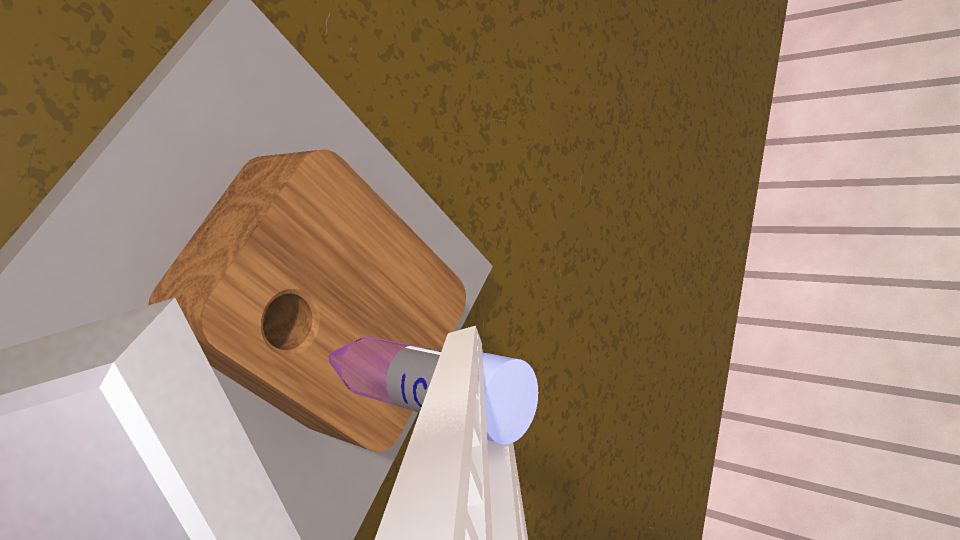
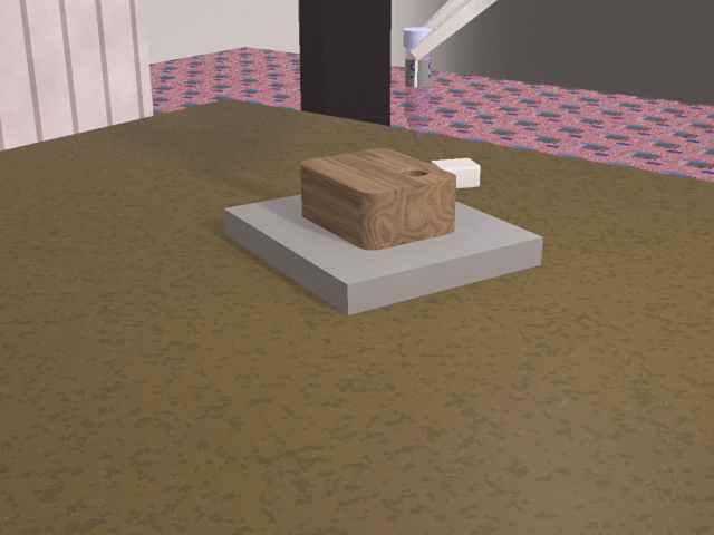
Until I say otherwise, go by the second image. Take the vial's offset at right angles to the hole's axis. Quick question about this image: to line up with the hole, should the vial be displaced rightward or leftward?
It should be displaced leftward.

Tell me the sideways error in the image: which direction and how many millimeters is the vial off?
Right, 1 mm

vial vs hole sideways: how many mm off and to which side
1 mm, right

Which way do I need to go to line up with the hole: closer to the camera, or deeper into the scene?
Closer to the camera.

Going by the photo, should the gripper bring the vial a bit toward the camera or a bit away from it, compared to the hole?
A bit toward the camera, 7 mm.

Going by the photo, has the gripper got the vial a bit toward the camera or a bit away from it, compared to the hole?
A bit away from the camera, 7 mm.
